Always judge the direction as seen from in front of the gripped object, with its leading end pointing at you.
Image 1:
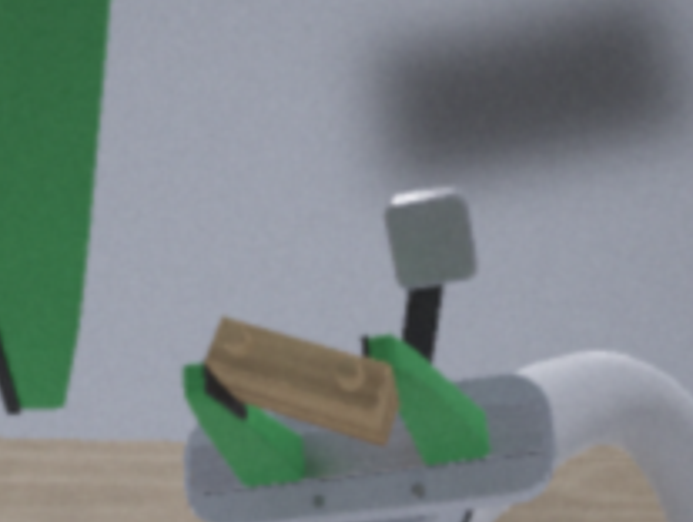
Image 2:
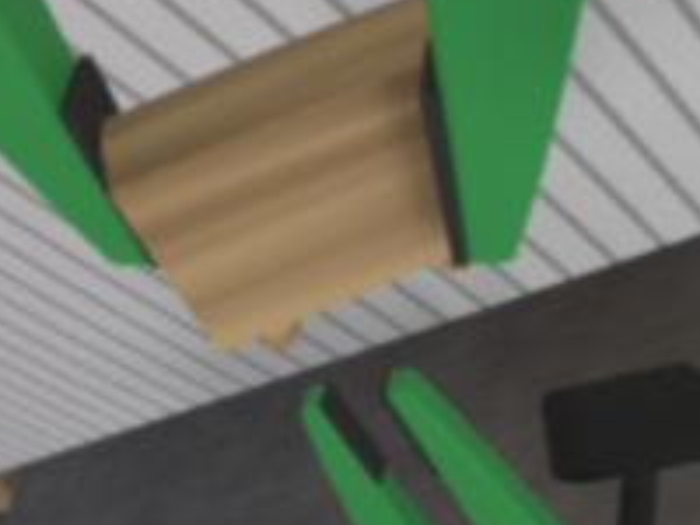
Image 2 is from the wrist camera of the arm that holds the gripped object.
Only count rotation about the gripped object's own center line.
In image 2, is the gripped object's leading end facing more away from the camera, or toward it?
Away

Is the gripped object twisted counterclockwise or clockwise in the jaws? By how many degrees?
Clockwise, 24.4 deg

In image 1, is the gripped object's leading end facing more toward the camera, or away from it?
Toward
